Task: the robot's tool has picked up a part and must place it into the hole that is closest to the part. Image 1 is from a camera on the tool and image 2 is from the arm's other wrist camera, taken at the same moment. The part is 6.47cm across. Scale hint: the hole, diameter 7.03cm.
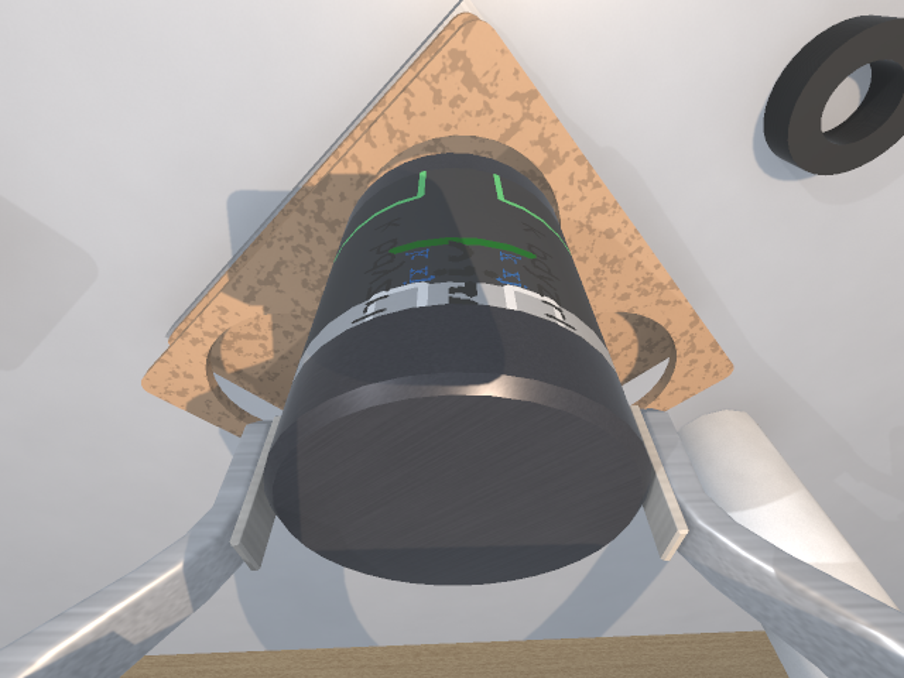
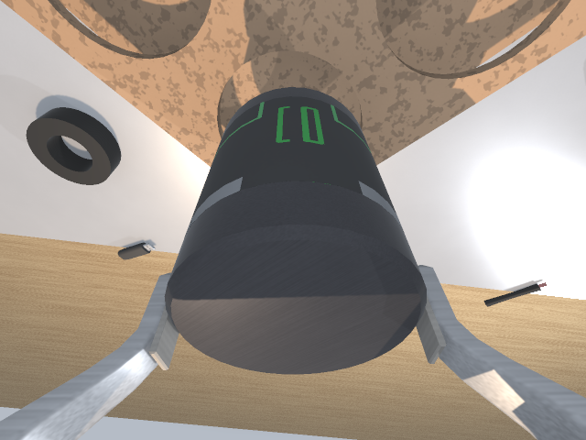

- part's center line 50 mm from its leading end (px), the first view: [455, 379]
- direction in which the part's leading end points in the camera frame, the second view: [-0.01, -0.66, 0.75]
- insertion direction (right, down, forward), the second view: [0.06, -0.70, 0.71]
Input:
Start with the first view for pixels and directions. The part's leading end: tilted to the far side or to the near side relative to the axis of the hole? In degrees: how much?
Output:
near side, 2°
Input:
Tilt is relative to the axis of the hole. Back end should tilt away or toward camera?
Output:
toward
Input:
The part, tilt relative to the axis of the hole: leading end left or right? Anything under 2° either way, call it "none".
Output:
right
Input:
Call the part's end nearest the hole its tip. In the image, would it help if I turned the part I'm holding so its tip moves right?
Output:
No
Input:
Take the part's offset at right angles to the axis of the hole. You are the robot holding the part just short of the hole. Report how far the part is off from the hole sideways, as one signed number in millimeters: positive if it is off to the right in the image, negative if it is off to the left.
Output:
-2.4 mm
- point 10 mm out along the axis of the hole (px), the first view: [460, 258]
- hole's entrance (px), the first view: [458, 244]
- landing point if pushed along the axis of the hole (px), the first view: [448, 232]
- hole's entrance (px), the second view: [289, 130]
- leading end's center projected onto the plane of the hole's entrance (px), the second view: [295, 139]
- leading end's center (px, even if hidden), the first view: [452, 259]
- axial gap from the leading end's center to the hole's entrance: 18.6 mm
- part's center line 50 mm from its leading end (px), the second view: [294, 237]
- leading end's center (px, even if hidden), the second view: [293, 159]
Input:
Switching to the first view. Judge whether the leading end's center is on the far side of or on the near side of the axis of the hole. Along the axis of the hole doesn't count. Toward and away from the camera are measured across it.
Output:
near side
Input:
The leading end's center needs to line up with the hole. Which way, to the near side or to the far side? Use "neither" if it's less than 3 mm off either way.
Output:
far side
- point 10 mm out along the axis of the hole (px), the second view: [287, 140]
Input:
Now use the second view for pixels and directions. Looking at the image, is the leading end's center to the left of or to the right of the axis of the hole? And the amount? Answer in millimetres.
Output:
right, 3.6 mm
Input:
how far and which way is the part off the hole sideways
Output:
3.6 mm right
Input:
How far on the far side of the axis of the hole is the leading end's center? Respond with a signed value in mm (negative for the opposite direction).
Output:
4.2
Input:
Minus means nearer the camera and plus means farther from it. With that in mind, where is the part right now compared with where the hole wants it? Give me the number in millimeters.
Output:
+4.2 mm
